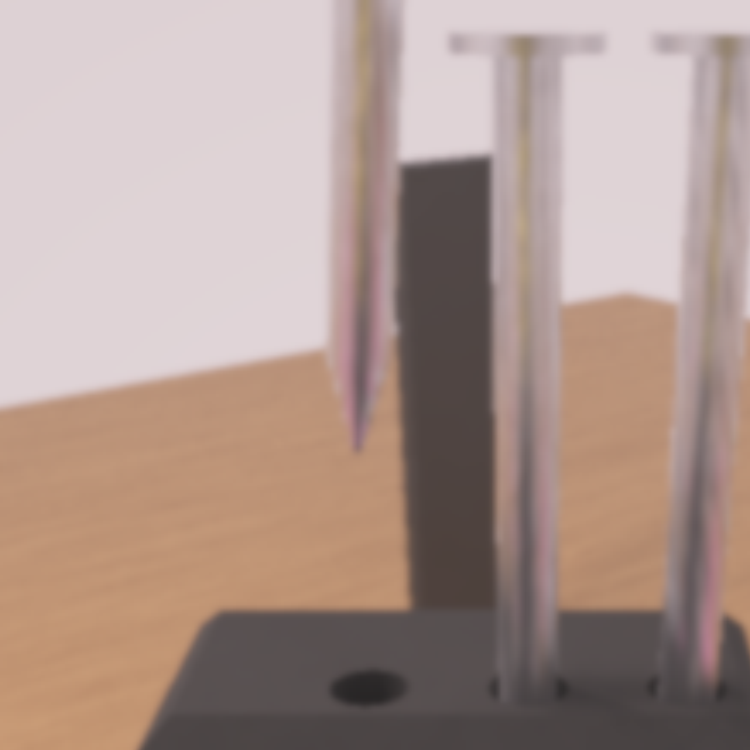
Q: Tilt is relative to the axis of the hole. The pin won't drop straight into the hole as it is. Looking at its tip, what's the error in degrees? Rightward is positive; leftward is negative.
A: -5°
